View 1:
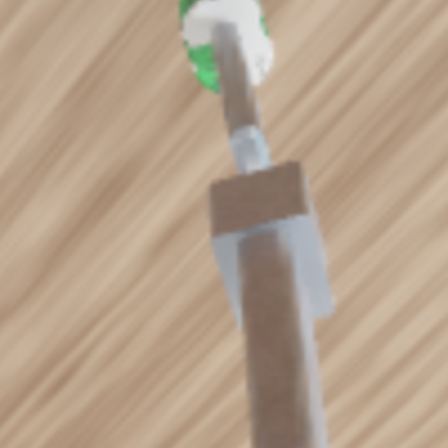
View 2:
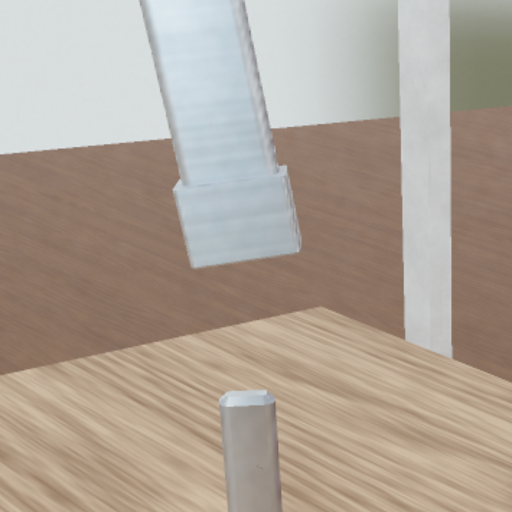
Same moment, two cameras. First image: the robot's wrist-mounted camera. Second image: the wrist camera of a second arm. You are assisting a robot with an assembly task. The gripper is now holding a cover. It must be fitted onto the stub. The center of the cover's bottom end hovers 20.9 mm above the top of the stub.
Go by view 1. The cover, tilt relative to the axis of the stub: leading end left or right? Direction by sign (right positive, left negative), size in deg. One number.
4
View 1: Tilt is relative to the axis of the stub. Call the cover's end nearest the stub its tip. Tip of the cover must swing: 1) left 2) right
1
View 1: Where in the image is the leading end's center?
(268, 220)
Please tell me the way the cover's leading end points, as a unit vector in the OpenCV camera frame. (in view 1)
[0.00, -0.74, 0.67]
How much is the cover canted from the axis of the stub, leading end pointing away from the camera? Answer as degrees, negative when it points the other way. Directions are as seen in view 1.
-8
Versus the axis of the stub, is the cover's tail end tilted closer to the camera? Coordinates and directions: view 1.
No
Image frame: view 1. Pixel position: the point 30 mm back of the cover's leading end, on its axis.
(285, 392)
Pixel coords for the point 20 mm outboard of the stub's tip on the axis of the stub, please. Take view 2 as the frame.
(236, 259)
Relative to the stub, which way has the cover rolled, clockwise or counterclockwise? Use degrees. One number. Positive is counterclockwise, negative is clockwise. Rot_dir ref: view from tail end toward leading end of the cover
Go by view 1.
-1
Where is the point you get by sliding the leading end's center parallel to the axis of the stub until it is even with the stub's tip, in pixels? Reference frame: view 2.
(258, 394)
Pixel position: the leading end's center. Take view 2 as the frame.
(248, 254)
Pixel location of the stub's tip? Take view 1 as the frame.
(251, 158)
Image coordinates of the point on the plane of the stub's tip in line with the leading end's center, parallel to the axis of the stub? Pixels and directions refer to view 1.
(252, 146)
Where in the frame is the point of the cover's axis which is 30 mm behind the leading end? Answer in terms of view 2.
(198, 29)
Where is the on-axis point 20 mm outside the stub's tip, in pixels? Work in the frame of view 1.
(266, 230)
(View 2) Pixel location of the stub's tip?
(246, 393)
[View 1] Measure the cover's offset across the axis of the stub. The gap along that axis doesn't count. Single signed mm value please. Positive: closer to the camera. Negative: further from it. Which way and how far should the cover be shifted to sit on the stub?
-1.7
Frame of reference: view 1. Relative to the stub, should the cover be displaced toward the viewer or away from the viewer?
Away from the viewer
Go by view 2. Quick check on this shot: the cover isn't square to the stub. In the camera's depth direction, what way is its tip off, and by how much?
Toward the camera, 4°
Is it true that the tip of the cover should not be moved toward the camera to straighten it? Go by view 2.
Yes
